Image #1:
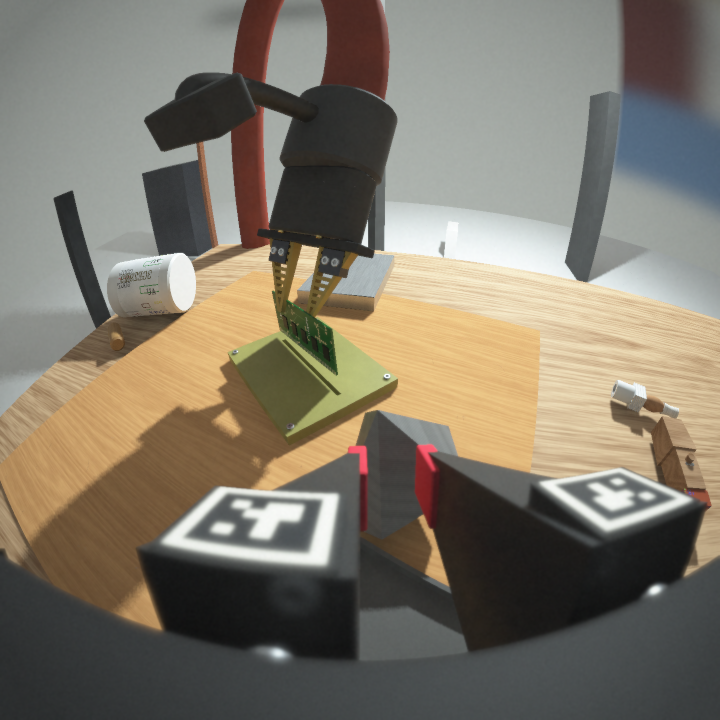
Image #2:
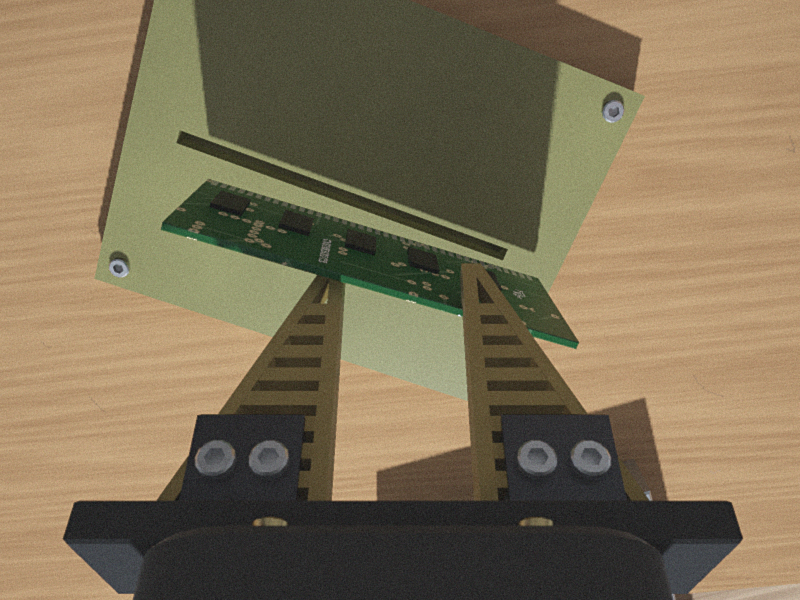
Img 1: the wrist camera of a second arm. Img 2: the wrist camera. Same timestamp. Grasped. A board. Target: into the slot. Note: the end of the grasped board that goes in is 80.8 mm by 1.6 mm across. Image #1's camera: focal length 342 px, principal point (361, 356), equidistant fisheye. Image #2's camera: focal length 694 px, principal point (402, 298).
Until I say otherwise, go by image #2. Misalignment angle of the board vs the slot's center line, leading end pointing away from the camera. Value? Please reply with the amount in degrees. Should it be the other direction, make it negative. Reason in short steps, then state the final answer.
Leading end at (378, 233)
30 mm back along its center line: (379, 276)
If it were straight, that would be at (373, 279)
The difference has a component of 3.9 px towards the camera
At about 4.79 px/mm, that's 3.9 / 4.79 = 0.8 mm
Its tail end leans asin(0.8 / 30) = 2° that way, so its leading end points away from the camera
Answer: 2
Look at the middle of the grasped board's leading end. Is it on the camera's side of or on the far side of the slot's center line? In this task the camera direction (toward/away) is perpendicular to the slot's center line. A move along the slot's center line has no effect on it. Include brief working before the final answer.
Image #2: leading end at (378, 233), slot at (347, 197)
Image #1: leading end at (305, 350), slot at (308, 364)
Let g be the gap along the axis, d the offset away from image #2's camera, and s the offset to the right in image #2
s ≈ 8.8 mm
In image #2 it looks 5.7 mm out along the axis: 0.26 g + 0.96 d - 0.1 s = 5.7
In image #1 it looks 10.7 mm out along the axis: 0.79 g + 0.34 d + 0.51 s = 10.7
Solving: g = 5.6 mm, d = 5.3 mm
Answer: Far side
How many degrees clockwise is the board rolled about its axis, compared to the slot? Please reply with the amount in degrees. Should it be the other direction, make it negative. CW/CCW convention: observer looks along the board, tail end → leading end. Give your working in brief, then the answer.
Across its leading end, its midline runs from (215, 184) to (529, 278)
Matched to the slot, that would run from (217, 177) to (527, 284)
So it's rolled about 2° counterclockwise
Answer: -2
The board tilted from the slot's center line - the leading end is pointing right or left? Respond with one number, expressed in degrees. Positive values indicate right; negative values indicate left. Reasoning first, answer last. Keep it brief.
Leading end at (378, 233)
30 mm back along its center line: (379, 276)
If it were straight, that would be at (373, 279)
The difference has a component of 5.2 px right
At about 5.13 px/mm, that's 5.2 / 5.13 = 1.0 mm
Its tail end leans asin(1.0 / 30) = 2° that way, so its leading end points left
Answer: -2
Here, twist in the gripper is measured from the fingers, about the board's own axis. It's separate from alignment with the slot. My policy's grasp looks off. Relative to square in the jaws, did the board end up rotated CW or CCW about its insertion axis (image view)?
CW
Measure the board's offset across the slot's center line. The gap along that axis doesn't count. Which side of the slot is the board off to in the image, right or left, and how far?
Right, 8.8 mm
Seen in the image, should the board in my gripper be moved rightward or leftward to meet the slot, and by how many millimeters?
Leftward, 8.8 mm
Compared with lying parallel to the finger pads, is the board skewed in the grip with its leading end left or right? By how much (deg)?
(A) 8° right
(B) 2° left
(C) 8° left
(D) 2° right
B
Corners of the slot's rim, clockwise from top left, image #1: (282, 340), (285, 339), (341, 393), (337, 395)
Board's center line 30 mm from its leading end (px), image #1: (299, 315)
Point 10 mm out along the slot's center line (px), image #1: (306, 353)
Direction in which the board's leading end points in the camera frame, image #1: [0.05, 0.80, 0.60]
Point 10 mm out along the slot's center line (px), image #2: (343, 209)
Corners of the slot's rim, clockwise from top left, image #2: (181, 130), (506, 248), (501, 260), (177, 143)
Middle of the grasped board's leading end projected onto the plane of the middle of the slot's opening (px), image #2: (378, 226)
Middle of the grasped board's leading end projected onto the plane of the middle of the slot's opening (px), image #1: (306, 356)
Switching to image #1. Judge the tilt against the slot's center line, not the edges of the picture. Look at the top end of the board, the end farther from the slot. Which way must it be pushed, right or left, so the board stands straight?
Right
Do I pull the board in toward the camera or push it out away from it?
Pull it in toward the camera, 10.2 mm.
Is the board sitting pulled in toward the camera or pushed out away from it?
Pushed out away from the camera, 10.2 mm.
